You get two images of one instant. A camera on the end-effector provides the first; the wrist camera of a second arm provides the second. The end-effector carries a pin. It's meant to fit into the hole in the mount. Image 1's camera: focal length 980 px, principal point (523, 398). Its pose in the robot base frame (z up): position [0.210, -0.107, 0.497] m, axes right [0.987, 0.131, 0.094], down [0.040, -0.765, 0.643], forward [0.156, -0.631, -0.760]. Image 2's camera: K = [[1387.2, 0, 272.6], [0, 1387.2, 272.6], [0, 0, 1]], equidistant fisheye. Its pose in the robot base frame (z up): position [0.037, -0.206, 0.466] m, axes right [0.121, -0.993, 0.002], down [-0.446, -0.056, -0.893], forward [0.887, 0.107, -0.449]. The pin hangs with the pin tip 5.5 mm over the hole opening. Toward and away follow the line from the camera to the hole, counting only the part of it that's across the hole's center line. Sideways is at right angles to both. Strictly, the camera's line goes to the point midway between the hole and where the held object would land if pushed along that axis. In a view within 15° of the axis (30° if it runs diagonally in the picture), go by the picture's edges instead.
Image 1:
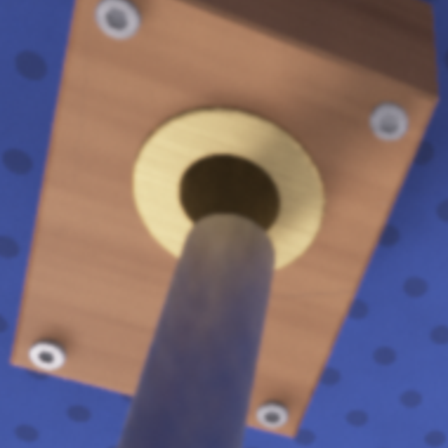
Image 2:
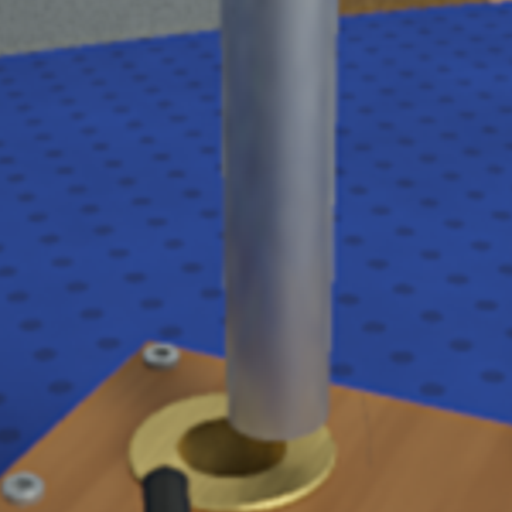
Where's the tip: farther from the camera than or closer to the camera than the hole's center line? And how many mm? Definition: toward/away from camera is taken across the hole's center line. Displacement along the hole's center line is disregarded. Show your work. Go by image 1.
Image 1: tip at (230, 253), hole at (229, 199)
Image 2: tip at (277, 412), hole at (231, 446)
Let g be the gap along the axis, d the offset away from image 1's camera, and s the offset to the right in image 1
s ≈ 2.0 mm
In image 1 it looks 7.7 mm out along the axis: 0.5 g + 0.86 d - 0.01 s = 7.7
In image 2 it looks 4.3 mm out along the axis: 0.83 g - 0.23 d + 0.51 s = 4.3
Solving: g = 5.5 mm, d = 5.8 mm
So: 5.8 mm farther

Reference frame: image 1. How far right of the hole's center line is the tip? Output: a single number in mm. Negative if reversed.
2.0

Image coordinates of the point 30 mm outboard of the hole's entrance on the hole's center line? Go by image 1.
(197, 316)

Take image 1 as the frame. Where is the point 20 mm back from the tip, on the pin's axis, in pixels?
(210, 334)

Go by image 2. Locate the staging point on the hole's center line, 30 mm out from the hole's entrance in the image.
(228, 241)

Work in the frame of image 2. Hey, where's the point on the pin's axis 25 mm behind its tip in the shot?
(278, 239)

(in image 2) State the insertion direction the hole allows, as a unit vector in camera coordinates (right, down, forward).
[0.00, 0.89, 0.45]

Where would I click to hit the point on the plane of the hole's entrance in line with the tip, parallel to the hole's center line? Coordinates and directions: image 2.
(277, 447)

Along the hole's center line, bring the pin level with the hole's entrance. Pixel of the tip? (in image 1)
(235, 234)
